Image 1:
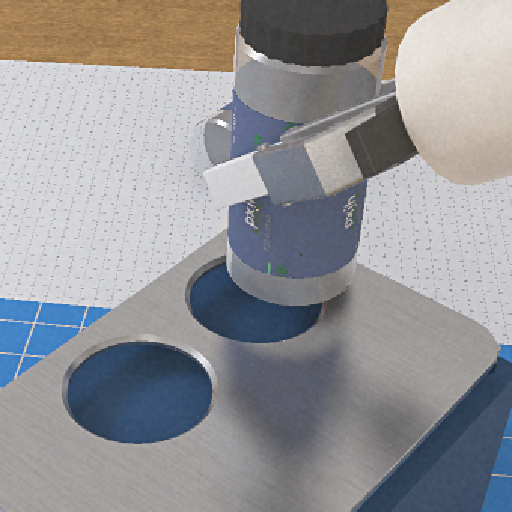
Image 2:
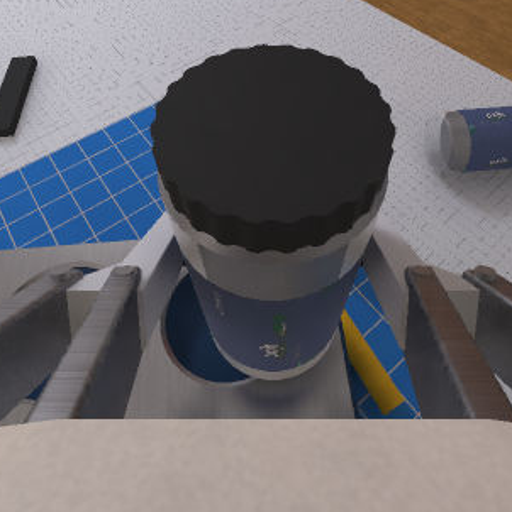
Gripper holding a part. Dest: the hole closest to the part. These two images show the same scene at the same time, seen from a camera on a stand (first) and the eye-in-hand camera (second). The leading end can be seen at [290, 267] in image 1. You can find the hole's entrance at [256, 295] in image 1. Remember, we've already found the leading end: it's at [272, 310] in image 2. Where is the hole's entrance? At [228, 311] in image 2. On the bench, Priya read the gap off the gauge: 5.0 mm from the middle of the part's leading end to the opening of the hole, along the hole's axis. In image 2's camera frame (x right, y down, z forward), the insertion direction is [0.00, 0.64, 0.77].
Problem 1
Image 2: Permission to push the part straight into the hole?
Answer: No. Move the part 20 mm to the left and 4 mm further from the camera. Then push it straight in.
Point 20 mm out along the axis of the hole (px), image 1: [258, 258]
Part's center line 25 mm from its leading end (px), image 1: [294, 220]
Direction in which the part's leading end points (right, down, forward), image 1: [-0.03, 0.72, 0.69]
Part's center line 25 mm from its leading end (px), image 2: [272, 288]
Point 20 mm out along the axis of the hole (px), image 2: [224, 294]
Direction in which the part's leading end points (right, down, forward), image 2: [0.00, 0.64, 0.77]
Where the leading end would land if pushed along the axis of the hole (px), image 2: [272, 314]
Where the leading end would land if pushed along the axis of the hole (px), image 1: [289, 276]

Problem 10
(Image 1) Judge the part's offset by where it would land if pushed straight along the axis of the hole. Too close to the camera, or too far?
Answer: Too far.

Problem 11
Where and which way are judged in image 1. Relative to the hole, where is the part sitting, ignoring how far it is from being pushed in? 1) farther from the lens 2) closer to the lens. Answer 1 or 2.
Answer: 1
